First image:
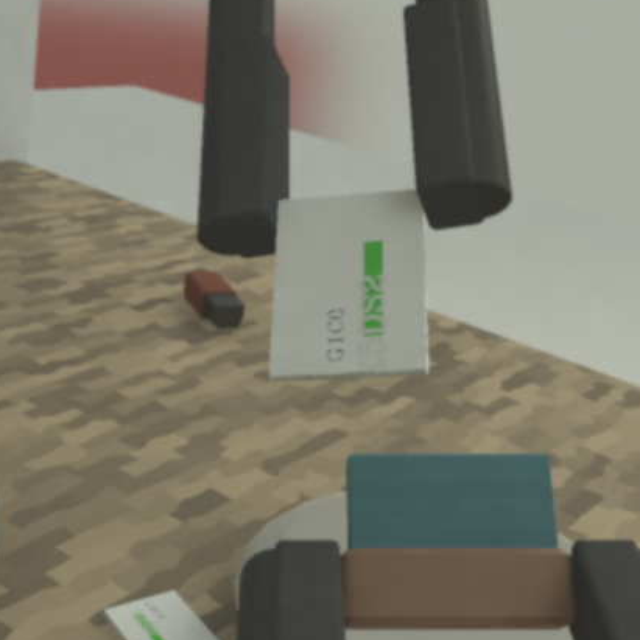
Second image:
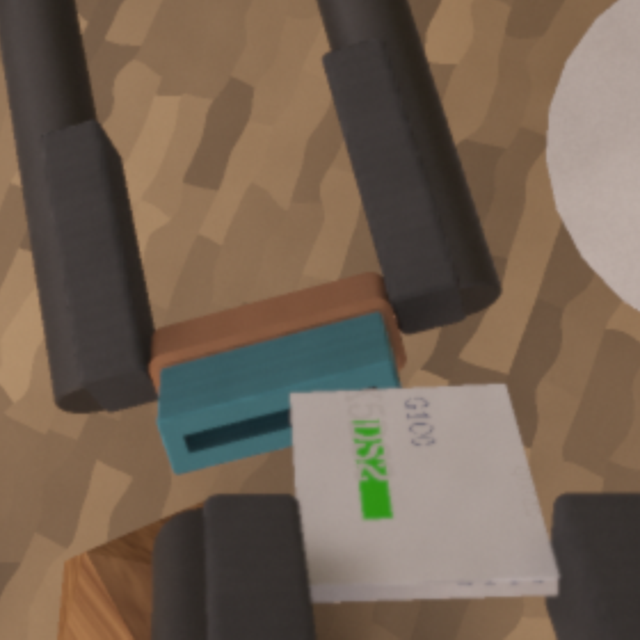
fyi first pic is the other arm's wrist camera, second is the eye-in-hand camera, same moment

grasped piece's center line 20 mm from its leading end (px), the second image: (416, 509)
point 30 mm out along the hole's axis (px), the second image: (292, 565)
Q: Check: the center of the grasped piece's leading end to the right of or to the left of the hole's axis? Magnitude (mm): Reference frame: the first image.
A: 14.1 mm left
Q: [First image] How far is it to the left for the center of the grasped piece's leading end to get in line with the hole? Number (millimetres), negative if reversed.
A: -14.1
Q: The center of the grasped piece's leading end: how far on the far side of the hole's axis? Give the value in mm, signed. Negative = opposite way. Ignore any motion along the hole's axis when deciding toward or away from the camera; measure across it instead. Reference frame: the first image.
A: -7.0
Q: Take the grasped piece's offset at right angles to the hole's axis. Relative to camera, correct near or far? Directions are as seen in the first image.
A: Far
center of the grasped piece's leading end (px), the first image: (347, 376)
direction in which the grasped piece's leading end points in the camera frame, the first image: [-0.04, 0.86, -0.50]
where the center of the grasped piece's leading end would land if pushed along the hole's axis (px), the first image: (349, 450)
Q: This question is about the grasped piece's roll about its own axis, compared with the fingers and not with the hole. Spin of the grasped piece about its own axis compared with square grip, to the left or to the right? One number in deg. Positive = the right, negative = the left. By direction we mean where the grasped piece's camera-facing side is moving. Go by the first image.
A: +4
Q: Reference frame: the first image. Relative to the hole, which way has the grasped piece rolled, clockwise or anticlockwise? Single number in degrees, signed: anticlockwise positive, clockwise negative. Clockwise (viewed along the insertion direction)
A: -12
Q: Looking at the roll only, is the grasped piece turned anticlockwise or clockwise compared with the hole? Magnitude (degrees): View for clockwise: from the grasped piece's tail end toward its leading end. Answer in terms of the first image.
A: 12 deg clockwise
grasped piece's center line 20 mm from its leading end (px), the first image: (349, 260)
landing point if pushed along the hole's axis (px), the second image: (386, 349)
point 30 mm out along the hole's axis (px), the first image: (434, 276)
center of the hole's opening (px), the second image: (281, 420)
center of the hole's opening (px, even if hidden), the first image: (445, 459)
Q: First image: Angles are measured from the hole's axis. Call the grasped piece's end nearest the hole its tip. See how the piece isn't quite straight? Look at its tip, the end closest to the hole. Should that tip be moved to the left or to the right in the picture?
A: Right
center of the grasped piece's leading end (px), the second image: (397, 395)
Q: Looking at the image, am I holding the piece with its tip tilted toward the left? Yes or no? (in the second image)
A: No
